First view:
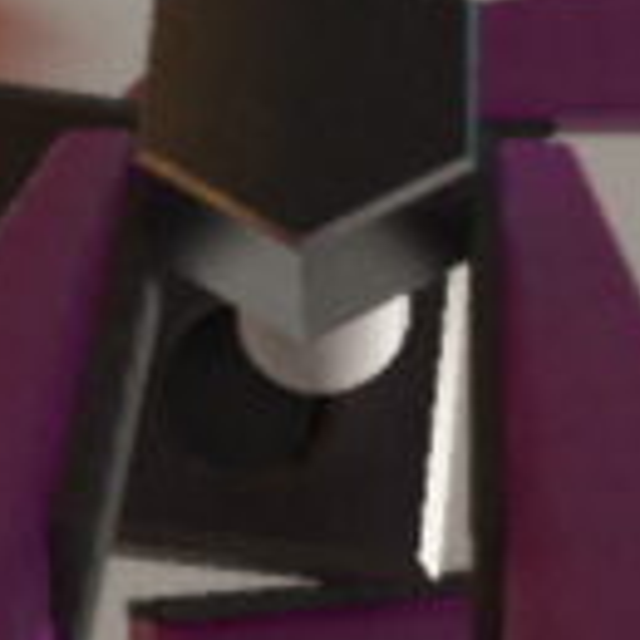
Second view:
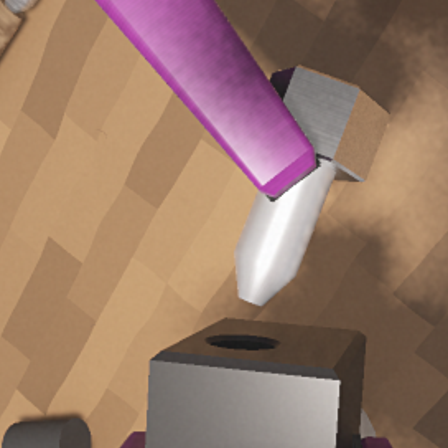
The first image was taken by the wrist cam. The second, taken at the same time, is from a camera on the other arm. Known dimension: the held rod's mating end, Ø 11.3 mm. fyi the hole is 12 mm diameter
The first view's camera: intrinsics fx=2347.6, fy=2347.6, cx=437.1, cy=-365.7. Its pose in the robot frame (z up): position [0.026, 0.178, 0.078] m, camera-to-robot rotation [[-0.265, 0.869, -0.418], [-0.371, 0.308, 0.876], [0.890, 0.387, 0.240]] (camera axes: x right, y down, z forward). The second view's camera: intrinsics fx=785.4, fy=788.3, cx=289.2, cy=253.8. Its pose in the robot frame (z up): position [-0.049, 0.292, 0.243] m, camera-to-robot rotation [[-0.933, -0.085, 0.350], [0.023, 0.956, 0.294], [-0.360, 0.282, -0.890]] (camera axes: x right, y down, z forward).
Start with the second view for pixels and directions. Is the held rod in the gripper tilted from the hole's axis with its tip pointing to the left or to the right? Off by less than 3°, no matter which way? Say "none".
Left
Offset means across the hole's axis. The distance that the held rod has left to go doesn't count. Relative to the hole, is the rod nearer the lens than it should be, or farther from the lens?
Nearer
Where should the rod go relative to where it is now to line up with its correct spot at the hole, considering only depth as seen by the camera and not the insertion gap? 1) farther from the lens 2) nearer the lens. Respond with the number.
1
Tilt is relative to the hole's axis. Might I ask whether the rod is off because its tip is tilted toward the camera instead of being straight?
Yes
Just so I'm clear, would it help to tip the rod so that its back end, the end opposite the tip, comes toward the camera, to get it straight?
Yes
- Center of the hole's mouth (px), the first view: (249, 384)
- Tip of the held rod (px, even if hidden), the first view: (324, 352)
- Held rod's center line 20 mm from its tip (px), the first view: (317, 219)
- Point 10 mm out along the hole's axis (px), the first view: (261, 369)
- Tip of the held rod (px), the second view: (250, 301)
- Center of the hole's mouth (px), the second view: (243, 341)
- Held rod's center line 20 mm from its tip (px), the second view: (293, 191)
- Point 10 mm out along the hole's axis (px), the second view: (246, 285)
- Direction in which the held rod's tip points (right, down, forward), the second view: [-0.36, 0.93, -0.03]
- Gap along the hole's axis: 7.8 mm
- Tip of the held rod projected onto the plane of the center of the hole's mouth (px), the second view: (247, 347)
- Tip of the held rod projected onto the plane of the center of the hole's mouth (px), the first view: (312, 364)
